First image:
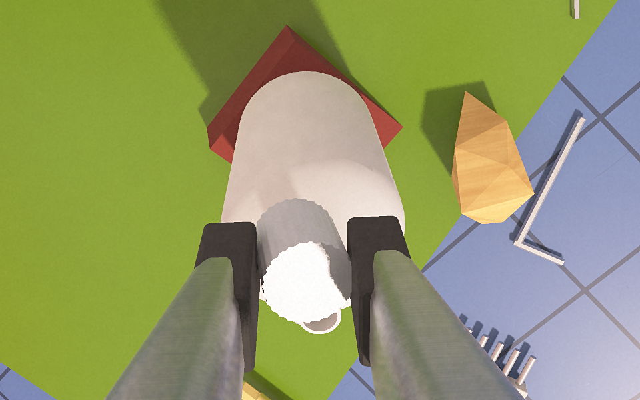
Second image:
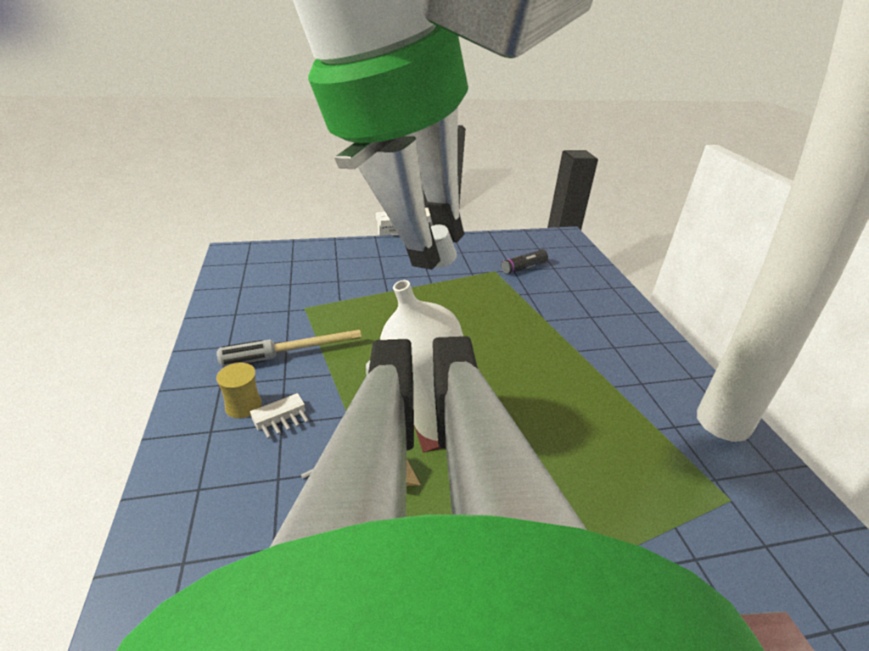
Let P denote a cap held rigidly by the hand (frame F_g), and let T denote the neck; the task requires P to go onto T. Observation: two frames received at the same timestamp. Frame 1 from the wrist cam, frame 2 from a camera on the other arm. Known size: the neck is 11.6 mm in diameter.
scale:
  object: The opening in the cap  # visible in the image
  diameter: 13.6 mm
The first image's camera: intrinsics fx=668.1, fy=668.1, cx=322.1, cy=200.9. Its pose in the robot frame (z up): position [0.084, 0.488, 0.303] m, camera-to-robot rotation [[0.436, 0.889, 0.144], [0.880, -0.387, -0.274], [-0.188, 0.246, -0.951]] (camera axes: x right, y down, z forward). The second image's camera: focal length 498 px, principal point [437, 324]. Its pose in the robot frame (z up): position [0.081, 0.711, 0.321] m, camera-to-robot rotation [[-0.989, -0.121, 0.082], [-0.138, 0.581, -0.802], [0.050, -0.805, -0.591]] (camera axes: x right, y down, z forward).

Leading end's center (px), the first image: [294, 235]
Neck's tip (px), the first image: [319, 316]
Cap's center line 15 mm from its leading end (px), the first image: [306, 272]
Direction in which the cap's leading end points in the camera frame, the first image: [-0.18, -0.42, 0.89]
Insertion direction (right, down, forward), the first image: [-0.05, -0.43, 0.90]
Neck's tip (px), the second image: [401, 285]
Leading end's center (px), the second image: [443, 257]
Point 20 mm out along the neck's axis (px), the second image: [392, 261]
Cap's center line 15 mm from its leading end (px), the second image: [435, 239]
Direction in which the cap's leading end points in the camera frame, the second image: [0.31, 0.63, 0.71]
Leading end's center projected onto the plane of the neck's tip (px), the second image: [452, 290]
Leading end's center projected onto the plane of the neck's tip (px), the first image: [293, 185]

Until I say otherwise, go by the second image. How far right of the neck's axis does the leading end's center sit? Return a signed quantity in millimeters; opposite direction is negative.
31.2

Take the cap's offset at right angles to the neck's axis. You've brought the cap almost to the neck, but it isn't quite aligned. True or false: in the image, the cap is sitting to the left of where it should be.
False

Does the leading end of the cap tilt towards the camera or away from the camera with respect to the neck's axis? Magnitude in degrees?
Away, 6°

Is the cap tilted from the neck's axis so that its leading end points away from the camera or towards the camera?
Away

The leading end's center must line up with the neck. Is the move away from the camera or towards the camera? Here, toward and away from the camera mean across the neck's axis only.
Away

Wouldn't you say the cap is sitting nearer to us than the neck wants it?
Yes

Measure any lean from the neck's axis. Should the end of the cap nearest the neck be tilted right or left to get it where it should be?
left

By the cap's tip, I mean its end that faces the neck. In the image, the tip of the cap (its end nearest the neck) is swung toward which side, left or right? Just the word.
right
